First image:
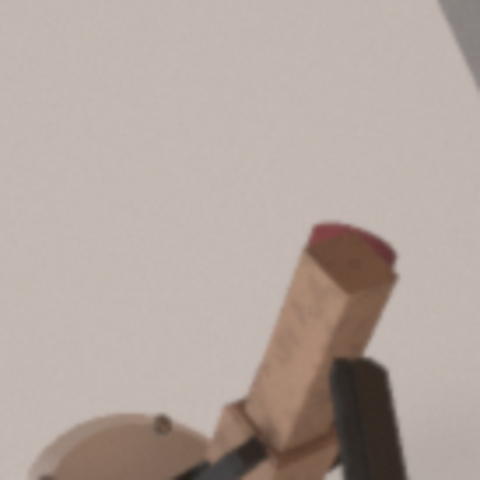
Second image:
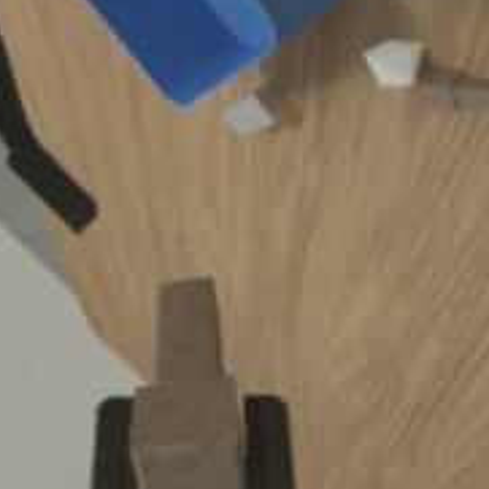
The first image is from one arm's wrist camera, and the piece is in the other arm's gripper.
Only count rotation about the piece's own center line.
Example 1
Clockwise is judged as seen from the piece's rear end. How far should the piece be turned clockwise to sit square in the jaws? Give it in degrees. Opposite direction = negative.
8

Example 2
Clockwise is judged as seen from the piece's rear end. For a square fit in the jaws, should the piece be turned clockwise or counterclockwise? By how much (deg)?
clockwise, 8 deg

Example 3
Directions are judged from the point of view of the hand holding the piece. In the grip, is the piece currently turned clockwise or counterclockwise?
counterclockwise

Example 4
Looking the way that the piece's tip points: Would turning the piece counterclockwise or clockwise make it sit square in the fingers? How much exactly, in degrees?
clockwise, 8 deg
